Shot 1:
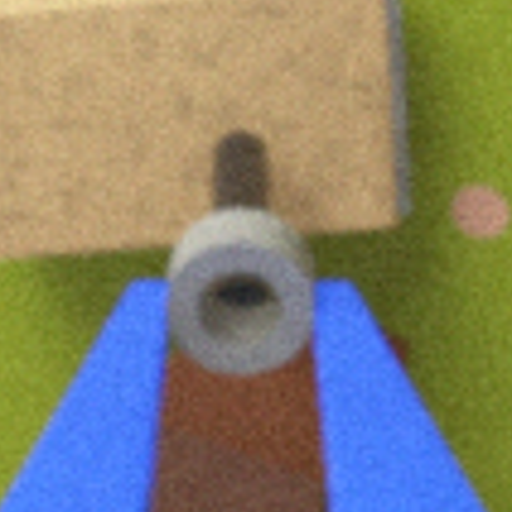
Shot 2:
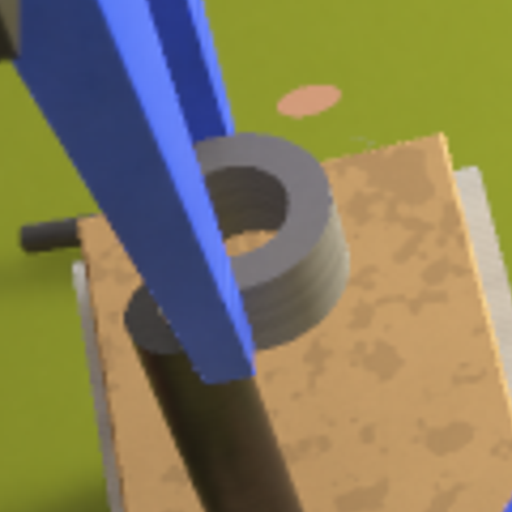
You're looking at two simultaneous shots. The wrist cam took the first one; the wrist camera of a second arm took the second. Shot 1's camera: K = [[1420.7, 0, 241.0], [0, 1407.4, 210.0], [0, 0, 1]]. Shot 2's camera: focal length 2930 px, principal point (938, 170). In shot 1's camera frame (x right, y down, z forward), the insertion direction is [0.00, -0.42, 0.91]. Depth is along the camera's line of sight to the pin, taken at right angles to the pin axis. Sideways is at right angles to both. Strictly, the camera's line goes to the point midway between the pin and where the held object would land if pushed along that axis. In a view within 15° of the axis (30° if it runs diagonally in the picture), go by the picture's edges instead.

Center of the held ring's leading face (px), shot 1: (243, 272)
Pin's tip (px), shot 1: (240, 312)
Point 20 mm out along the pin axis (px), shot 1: (240, 402)
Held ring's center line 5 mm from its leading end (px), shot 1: (241, 292)
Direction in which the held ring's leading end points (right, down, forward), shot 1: [0.04, -0.41, 0.91]
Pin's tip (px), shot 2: (175, 311)
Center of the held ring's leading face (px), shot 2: (252, 275)
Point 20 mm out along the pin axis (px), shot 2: (119, 172)
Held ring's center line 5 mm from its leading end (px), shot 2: (240, 240)
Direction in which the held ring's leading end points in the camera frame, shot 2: [0.01, 0.62, 0.78]
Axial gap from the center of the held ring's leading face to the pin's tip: 3.6 mm
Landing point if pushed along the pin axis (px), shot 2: (261, 299)
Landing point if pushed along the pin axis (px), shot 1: (243, 258)
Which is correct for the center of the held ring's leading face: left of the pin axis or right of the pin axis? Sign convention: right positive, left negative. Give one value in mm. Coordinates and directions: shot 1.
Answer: +0.3
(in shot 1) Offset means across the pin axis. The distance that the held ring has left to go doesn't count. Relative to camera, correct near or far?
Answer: Far
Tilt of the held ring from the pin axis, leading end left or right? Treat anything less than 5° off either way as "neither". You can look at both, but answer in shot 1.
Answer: neither
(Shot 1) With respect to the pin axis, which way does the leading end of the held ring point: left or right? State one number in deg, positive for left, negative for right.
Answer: -2
